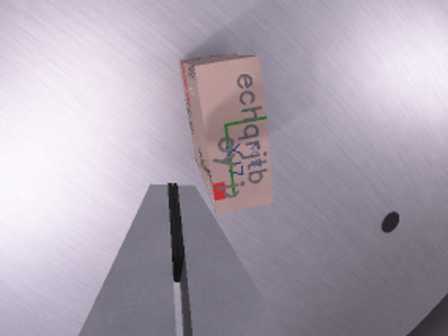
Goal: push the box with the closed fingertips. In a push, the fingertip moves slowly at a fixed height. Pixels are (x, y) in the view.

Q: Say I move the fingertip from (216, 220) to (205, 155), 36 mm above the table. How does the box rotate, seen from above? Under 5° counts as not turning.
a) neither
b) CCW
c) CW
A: c
